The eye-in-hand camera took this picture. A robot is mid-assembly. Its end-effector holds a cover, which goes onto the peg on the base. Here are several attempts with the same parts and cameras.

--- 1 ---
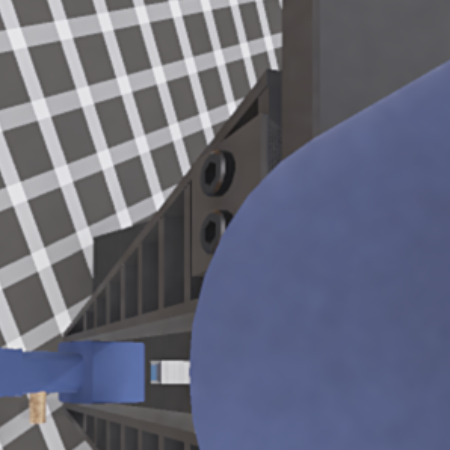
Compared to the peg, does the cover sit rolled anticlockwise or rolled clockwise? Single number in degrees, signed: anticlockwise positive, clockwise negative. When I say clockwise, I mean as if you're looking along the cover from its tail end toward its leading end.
0

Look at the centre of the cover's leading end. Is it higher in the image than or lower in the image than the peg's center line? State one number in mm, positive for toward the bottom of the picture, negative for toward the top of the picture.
0

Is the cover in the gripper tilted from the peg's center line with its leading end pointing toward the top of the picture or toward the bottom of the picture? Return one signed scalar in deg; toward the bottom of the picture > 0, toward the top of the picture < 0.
0

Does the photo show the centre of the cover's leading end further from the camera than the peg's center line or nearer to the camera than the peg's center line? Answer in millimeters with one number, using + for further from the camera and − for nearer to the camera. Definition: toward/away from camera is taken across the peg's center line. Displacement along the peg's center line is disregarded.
0

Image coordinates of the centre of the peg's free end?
[153, 372]

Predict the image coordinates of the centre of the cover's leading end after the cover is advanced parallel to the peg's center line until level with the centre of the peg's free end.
[153, 372]

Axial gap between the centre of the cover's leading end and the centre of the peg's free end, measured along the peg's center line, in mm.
14 mm

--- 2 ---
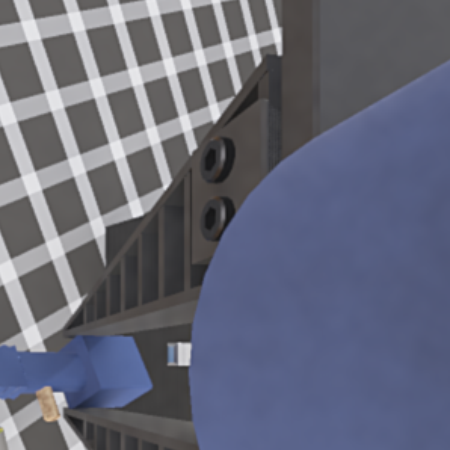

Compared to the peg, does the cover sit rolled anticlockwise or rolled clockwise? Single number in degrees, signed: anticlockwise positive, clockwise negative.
28

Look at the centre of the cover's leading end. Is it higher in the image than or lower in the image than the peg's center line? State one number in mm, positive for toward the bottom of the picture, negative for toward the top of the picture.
6

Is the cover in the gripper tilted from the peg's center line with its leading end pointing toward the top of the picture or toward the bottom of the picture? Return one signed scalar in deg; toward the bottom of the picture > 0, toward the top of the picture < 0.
0

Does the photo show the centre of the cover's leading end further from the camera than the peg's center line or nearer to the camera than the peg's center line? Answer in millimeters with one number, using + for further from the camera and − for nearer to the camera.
0

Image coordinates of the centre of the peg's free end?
[170, 354]

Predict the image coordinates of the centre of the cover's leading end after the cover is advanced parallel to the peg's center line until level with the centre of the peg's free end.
[169, 371]

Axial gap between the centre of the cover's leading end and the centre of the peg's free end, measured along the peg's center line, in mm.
22 mm

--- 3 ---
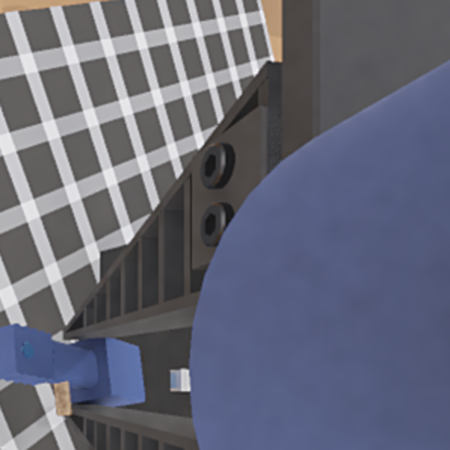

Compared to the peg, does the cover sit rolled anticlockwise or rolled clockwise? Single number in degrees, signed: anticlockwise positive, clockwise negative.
10

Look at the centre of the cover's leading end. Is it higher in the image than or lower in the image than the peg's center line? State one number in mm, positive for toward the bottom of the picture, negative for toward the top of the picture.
-1

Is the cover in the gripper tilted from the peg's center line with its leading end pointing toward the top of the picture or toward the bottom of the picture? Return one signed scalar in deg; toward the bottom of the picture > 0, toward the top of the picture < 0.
6

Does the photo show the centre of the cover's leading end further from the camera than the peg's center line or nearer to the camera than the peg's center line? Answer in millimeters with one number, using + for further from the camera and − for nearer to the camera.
1

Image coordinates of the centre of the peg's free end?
[173, 380]

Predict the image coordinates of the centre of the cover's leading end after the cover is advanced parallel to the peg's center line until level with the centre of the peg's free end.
[170, 377]

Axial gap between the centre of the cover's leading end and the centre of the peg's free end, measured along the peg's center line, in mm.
27 mm

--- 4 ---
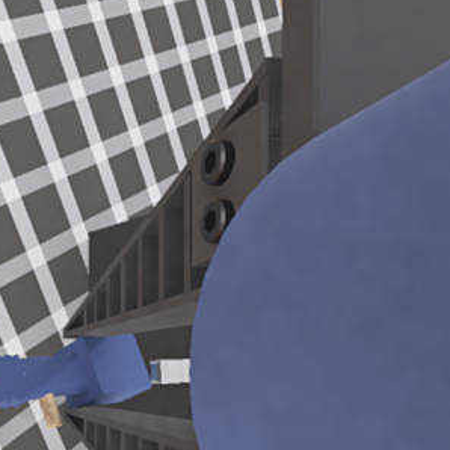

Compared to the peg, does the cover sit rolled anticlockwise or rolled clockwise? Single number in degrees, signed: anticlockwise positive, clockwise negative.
21

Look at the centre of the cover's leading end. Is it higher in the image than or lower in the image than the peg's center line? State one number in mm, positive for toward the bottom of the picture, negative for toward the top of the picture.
-2

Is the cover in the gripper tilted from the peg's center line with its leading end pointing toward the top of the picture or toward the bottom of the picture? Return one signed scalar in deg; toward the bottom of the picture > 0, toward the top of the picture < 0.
-3

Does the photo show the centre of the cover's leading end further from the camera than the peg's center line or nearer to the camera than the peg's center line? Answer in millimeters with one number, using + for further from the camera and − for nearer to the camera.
2

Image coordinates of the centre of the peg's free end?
[153, 372]

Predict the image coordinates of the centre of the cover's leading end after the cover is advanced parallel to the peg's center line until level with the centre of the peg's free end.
[148, 367]

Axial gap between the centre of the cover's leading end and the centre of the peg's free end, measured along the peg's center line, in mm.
11 mm

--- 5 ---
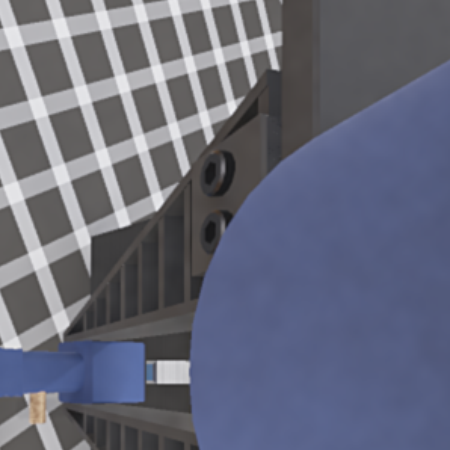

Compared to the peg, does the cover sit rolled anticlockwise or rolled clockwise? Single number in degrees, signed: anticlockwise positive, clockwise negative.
0

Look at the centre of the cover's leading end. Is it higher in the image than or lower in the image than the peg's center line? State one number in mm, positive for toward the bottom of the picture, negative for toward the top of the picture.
0

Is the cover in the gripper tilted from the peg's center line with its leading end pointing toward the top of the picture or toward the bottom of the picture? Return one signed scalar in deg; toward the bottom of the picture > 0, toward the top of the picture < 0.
0

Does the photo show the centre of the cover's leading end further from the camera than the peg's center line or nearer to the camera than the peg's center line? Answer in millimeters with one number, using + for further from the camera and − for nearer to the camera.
0

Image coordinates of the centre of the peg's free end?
[149, 372]

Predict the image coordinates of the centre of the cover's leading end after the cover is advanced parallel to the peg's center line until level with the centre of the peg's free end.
[149, 372]

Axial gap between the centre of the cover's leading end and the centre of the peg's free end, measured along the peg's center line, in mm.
11 mm

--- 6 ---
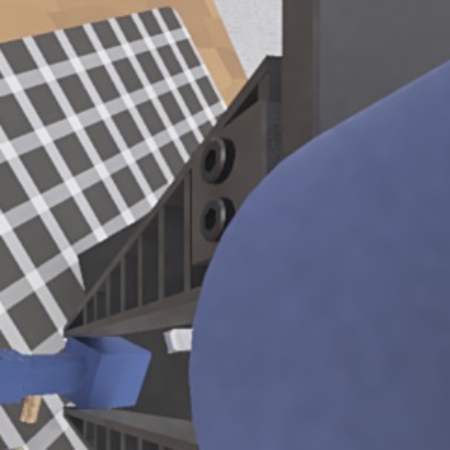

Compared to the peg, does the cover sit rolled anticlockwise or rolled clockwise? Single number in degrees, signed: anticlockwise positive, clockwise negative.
-36

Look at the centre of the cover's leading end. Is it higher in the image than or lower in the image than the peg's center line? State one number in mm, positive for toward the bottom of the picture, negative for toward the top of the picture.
9

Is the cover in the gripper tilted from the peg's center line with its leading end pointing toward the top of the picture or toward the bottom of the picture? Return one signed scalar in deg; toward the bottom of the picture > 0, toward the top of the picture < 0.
2

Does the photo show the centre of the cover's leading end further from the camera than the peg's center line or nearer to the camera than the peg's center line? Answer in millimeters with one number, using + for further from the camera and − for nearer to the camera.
-2

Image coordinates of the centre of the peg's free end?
[169, 341]

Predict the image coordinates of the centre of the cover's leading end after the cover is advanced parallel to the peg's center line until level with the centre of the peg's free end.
[176, 365]

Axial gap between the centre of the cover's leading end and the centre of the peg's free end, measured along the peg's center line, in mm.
27 mm

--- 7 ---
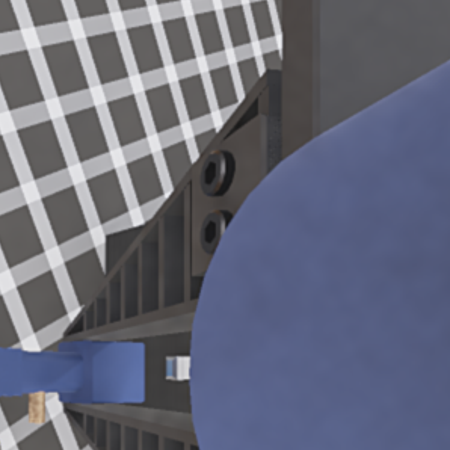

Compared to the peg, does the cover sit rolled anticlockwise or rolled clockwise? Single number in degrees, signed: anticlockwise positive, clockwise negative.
0

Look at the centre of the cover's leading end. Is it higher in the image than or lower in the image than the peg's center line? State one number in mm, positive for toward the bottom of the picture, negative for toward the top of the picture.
2

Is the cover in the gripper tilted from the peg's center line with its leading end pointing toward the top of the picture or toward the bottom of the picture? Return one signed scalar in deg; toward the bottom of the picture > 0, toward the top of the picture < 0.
0

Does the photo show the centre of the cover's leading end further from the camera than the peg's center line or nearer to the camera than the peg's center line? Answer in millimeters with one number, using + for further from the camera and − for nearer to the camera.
2

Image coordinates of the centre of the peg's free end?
[169, 368]

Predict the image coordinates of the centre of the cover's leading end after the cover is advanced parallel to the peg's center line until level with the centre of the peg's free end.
[165, 372]

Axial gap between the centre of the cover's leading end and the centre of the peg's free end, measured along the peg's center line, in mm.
19 mm
